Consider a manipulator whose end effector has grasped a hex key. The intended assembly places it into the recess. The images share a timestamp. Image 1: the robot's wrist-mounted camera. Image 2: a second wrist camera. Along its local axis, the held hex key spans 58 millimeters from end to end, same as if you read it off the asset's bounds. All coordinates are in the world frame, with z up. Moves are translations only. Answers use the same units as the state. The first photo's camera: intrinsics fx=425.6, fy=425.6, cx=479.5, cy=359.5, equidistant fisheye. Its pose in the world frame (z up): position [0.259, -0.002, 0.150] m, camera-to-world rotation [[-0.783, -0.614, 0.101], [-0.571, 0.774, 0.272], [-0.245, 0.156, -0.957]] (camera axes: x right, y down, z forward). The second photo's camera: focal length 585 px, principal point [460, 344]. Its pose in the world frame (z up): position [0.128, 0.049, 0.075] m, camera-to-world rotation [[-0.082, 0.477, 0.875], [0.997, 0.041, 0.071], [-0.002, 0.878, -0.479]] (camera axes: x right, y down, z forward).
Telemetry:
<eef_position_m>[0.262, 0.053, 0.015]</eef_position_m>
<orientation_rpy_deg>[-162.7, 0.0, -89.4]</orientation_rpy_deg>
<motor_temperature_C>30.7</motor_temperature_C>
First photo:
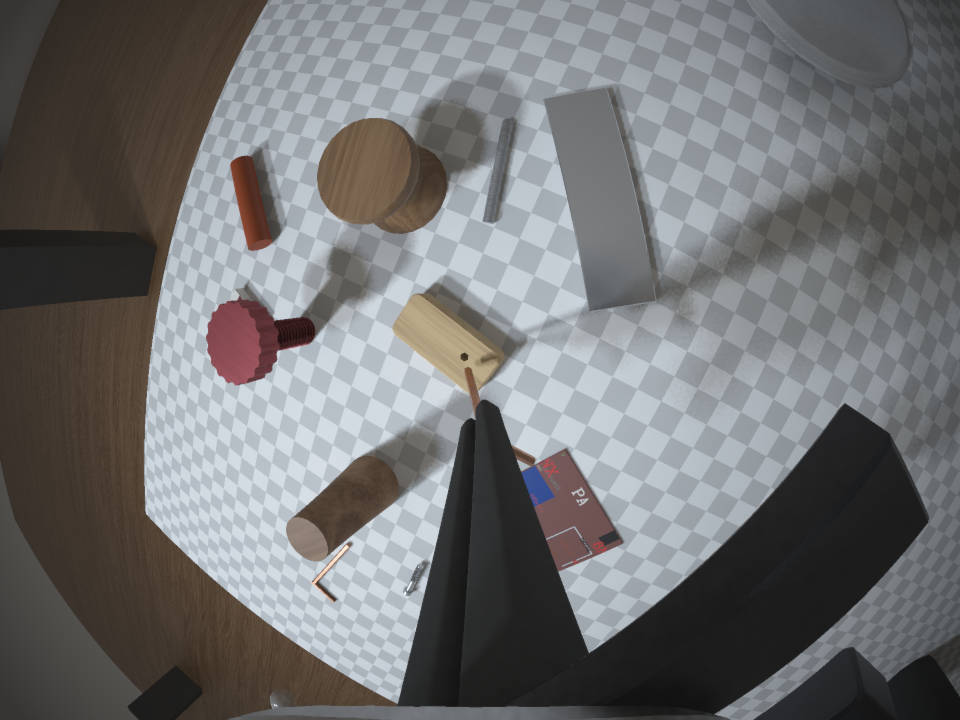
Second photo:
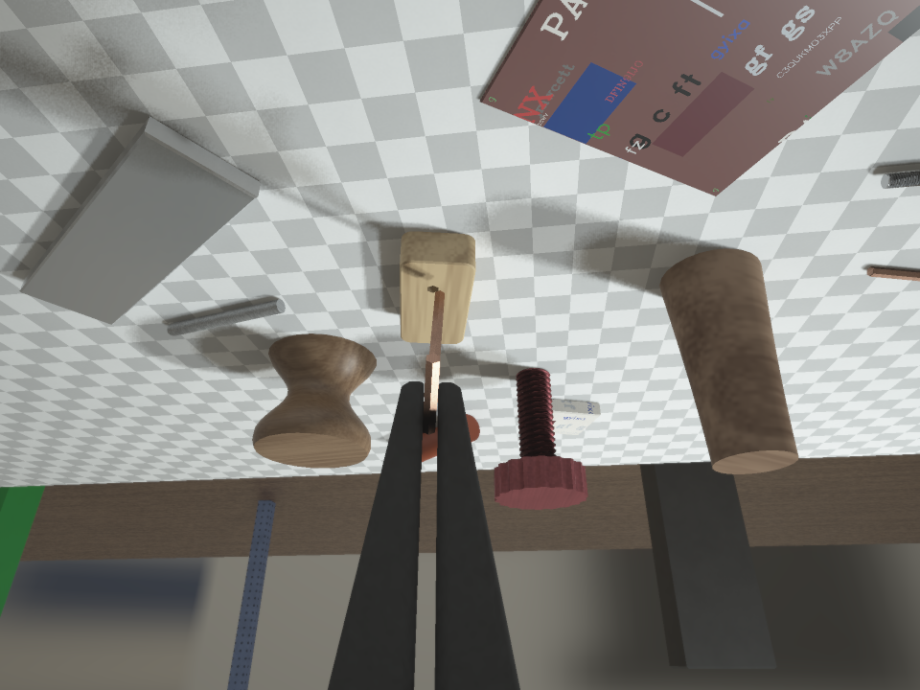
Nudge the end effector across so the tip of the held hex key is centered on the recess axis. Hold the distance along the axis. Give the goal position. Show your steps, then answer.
Now at [0.262, 0.053, 0.015]
Move by [0.005, -0.002, 0.000]
x: 0.262 + 0.005 = 0.267
y: 0.053 - 0.002 = 0.051
z: 0.015 + 0.000 = 0.015
So: [0.267, 0.051, 0.015]
